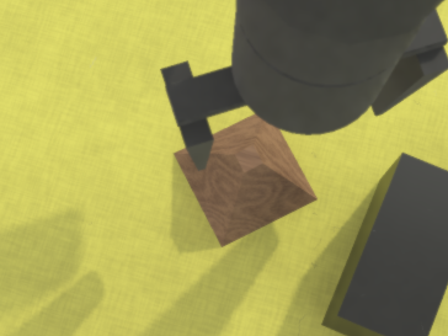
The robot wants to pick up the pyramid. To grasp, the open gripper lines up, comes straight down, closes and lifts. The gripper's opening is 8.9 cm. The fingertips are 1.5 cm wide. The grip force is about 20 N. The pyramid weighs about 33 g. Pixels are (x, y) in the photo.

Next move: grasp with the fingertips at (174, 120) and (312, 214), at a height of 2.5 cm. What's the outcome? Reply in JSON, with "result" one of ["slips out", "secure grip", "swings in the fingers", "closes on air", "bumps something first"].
{"result": "slips out"}
